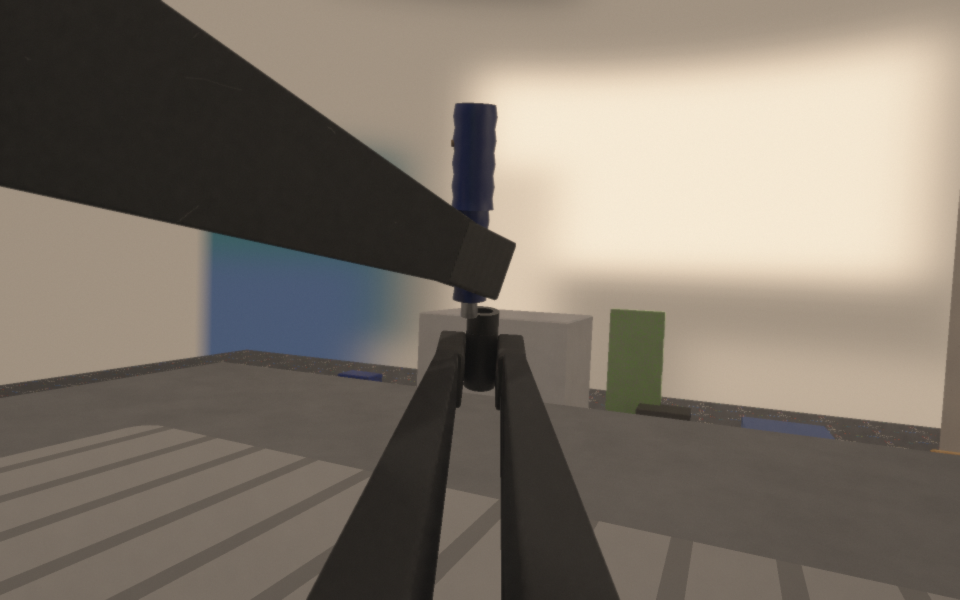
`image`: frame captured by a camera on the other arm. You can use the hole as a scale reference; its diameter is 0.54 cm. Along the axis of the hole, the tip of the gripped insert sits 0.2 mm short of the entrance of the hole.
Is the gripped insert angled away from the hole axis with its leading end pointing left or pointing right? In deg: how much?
right, 1°
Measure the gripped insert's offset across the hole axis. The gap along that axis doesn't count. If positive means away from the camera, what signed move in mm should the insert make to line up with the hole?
+7 mm
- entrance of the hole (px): (483, 310)
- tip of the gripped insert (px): (468, 316)
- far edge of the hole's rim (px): (483, 308)
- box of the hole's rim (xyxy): [474, 308, 492, 313]
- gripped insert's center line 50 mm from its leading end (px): (474, 133)
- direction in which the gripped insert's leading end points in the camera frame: [-0.04, 0.97, 0.25]
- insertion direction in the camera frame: [-0.05, 0.96, 0.27]
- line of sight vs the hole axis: 73°
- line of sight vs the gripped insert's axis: 74°
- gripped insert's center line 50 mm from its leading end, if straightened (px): (478, 133)
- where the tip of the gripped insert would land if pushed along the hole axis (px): (468, 317)
